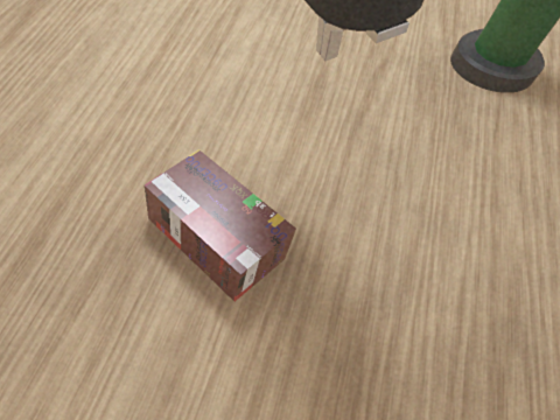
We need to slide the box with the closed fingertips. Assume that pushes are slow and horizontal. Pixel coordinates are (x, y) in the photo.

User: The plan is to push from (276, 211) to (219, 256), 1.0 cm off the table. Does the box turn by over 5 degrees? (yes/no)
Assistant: yes

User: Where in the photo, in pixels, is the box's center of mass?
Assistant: (216, 223)

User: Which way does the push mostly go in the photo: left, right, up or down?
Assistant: left
